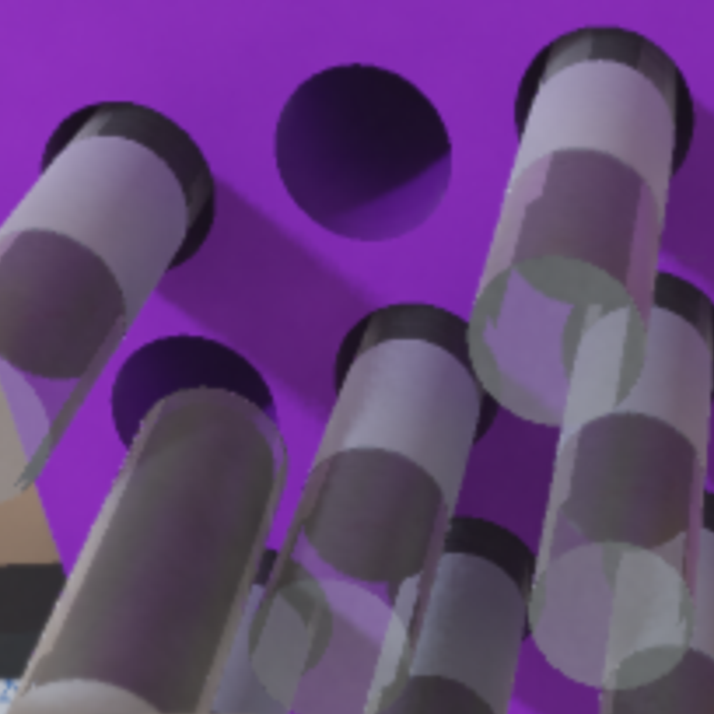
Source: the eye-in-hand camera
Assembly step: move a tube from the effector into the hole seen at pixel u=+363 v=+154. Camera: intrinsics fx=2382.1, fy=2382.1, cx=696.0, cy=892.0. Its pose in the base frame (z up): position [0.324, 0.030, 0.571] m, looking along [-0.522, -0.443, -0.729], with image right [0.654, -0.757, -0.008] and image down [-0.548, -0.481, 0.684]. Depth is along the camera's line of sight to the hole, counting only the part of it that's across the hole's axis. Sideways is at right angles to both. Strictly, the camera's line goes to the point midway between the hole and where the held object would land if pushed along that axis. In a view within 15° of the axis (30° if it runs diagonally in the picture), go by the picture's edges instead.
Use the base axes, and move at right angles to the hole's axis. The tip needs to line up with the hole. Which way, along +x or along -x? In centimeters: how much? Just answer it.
+x, 1.3 cm

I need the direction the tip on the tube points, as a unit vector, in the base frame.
[-0.10, -0.08, -0.99]

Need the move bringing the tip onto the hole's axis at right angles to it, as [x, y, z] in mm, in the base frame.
[12.9, 2.3, -1.5]

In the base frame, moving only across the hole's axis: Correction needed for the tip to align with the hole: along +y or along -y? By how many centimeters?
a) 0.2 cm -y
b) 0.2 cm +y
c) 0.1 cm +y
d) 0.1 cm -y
b

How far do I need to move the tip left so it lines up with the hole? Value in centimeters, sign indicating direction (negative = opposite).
0.0

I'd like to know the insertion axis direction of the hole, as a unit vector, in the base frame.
[-0.10, -0.11, -0.99]

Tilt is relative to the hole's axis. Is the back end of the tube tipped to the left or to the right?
right

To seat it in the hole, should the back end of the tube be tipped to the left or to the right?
left

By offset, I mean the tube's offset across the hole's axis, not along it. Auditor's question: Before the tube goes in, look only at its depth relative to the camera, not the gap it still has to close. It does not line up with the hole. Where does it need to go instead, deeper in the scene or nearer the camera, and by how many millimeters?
Nearer the camera, 13 mm

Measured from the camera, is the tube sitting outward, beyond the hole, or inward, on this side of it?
Outward

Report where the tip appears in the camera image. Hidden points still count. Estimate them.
x=215, y=451

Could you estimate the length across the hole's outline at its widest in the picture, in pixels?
185 px

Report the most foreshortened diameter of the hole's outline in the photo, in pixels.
168 px

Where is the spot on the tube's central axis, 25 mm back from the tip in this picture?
x=133, y=656

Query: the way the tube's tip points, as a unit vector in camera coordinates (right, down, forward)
[0.01, -0.58, 0.81]

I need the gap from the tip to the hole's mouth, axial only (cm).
2.3 cm

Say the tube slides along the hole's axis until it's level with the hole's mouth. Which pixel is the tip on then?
x=279, y=316
